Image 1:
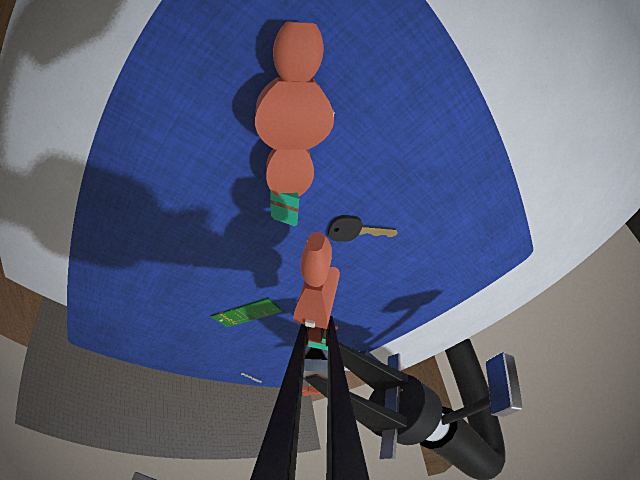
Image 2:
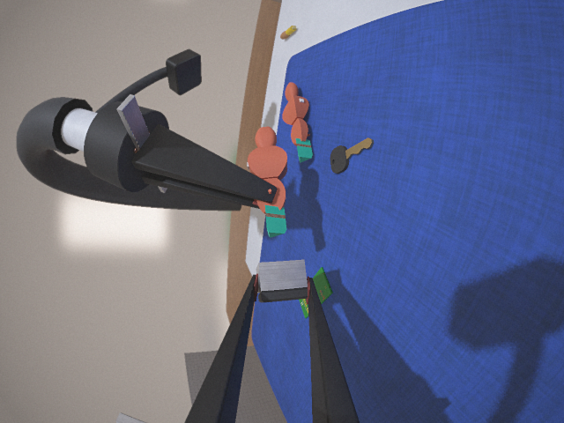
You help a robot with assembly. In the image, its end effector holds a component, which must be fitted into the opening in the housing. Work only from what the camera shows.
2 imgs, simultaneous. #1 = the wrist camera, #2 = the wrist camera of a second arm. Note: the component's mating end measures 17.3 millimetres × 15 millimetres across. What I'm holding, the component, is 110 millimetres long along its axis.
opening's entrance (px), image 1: [315, 352]
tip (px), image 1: [319, 343]
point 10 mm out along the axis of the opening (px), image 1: [315, 348]
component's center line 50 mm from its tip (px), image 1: [318, 311]
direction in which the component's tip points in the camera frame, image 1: [0.02, 0.71, 0.71]
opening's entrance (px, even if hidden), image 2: [278, 264]
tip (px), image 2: [274, 234]
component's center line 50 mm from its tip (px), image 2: [269, 179]
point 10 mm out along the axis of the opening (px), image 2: [277, 252]
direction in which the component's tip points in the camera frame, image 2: [0.10, 0.91, -0.40]
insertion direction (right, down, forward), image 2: [0.10, 0.93, -0.36]
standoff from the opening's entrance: 23.3 mm
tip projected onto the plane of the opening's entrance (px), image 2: [277, 264]
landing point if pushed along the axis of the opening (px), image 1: [319, 354]
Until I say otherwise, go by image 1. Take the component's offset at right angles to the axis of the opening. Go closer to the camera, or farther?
Farther.
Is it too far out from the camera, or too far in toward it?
Too far in toward the camera, 1.7 mm.
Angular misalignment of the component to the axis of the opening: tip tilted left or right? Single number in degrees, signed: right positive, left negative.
2
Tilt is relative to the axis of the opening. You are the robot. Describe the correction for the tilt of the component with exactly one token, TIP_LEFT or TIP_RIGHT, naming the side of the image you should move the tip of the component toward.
TIP_LEFT
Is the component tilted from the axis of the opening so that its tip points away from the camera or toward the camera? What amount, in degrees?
0 degrees
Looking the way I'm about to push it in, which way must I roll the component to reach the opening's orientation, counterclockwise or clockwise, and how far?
Counterclockwise, 11°.
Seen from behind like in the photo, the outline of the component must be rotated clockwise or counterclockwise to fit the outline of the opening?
counterclockwise
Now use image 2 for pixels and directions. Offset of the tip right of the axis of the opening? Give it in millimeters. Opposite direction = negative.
-1.2
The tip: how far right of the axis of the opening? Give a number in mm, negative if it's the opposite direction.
-1.2
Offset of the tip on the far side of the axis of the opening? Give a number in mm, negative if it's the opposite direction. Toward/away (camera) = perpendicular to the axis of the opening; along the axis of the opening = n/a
-3.4
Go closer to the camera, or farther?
Farther.
